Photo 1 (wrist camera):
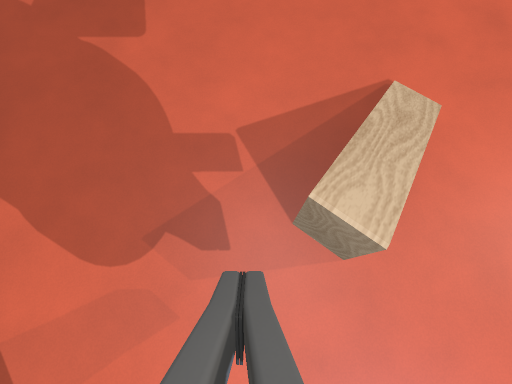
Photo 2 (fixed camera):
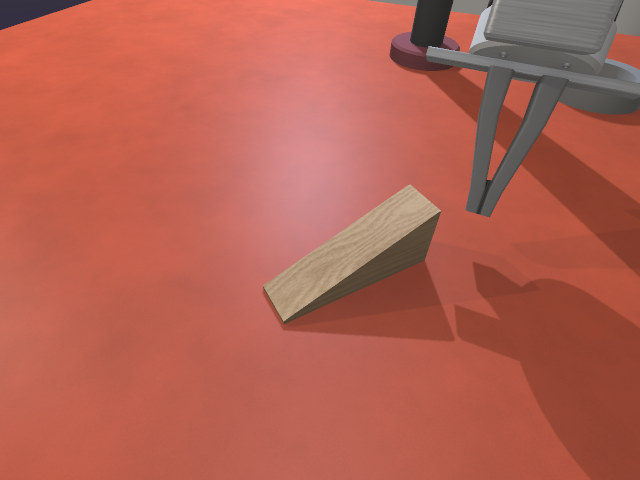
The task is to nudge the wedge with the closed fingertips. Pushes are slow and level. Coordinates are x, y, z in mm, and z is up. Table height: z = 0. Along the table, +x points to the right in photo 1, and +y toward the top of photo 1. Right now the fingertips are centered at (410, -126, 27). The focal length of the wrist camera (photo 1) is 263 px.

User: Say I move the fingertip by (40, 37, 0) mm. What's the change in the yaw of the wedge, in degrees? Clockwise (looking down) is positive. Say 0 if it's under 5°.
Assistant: 0
